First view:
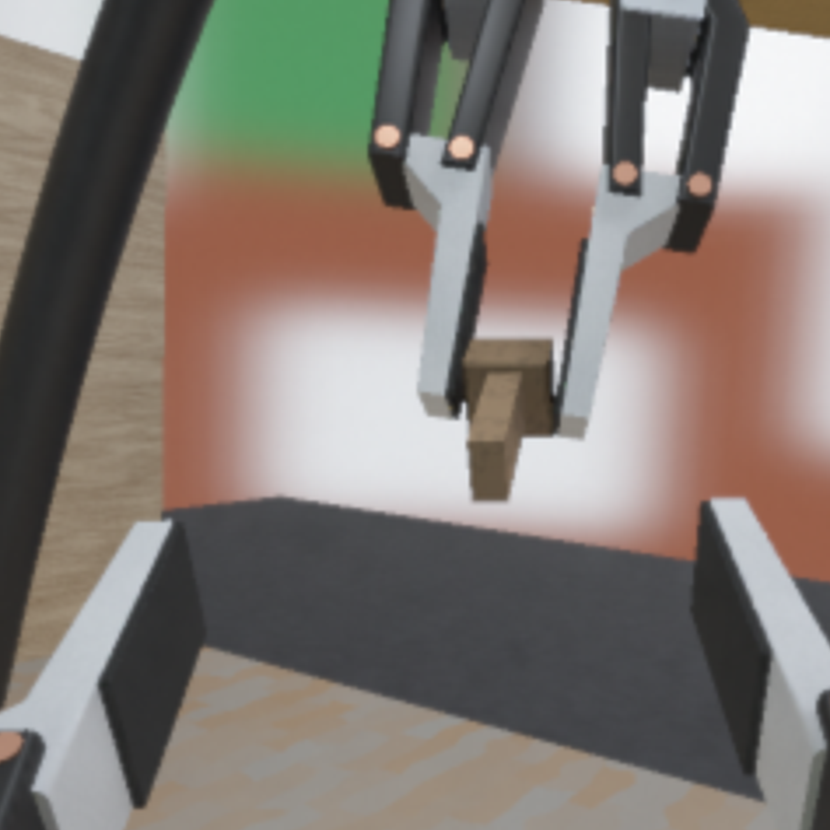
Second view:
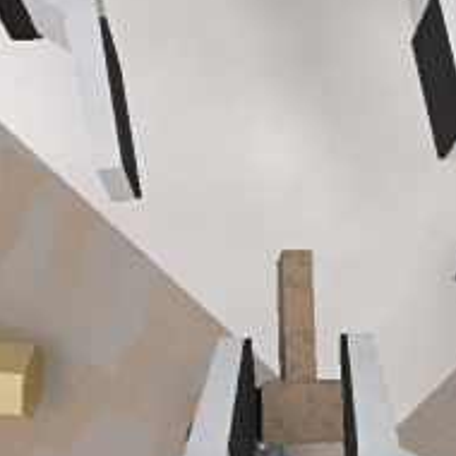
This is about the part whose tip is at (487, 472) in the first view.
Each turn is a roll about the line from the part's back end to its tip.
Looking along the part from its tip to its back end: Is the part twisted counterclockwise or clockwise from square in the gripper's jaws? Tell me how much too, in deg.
10 degrees counterclockwise
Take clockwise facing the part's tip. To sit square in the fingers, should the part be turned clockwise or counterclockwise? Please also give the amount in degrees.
10 degrees clockwise
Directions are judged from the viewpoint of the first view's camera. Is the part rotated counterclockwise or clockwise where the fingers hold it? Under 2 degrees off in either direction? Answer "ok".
counterclockwise
